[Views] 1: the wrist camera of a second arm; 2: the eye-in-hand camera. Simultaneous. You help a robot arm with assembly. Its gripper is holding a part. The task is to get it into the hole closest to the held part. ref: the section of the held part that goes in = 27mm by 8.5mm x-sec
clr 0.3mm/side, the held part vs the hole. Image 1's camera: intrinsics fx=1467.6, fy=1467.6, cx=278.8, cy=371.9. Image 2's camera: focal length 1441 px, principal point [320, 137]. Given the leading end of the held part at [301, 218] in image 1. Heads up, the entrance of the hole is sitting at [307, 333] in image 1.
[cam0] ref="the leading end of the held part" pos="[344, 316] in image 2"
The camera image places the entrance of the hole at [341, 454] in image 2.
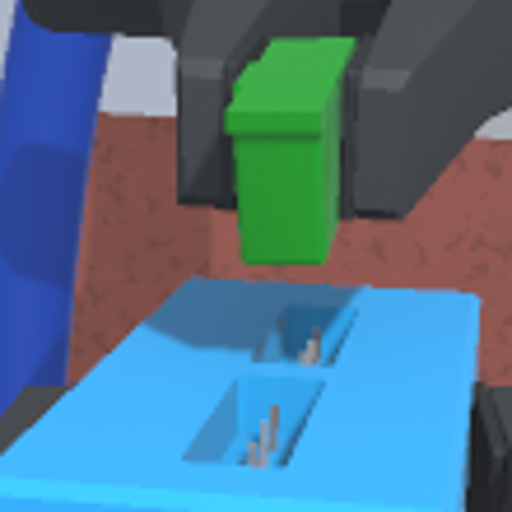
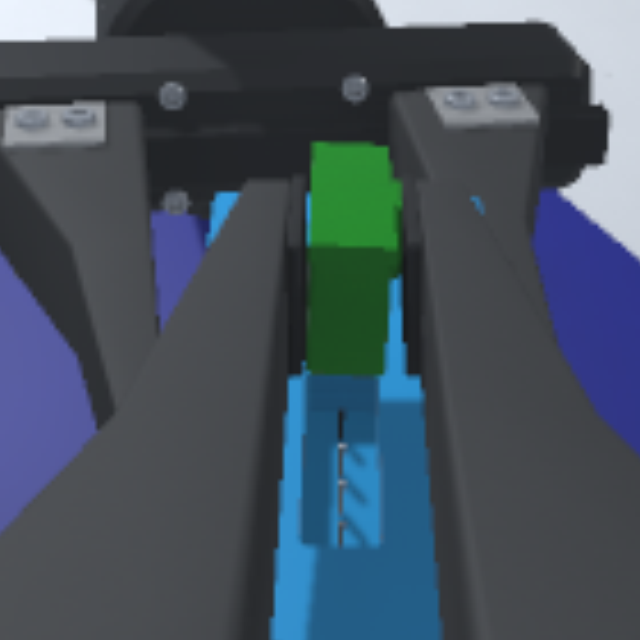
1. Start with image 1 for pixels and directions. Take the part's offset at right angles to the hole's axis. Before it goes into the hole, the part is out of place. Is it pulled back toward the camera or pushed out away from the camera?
Pulled back
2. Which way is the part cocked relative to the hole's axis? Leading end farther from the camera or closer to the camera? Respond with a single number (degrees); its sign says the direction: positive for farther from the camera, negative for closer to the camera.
11
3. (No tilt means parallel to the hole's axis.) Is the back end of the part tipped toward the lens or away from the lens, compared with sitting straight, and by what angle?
Toward the lens, 11°
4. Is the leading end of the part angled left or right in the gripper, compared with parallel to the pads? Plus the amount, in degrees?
right, 4°
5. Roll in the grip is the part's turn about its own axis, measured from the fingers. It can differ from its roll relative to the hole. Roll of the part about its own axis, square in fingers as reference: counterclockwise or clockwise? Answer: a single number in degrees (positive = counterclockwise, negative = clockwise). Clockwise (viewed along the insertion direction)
1
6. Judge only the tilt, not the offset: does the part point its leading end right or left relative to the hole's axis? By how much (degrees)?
right, 4°
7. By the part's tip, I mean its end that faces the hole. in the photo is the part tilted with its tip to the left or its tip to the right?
right
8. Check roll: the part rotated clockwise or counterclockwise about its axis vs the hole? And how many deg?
0°
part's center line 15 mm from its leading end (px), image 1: [295, 77]
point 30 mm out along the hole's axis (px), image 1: [315, 61]
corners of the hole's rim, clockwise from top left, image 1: [286, 304], [359, 308], [332, 367], [246, 361]
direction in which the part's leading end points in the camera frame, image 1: [0.04, 0.90, 0.44]
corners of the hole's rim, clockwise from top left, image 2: [304, 373], [378, 374], [383, 547], [298, 545]
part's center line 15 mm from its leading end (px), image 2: [351, 195]
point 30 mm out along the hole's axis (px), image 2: [346, 243]
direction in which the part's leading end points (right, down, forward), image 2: [-0.05, 0.93, 0.36]
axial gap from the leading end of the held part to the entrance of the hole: 14.3 mm
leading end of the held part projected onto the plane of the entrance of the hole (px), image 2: [342, 410]
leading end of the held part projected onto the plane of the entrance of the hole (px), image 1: [297, 349]
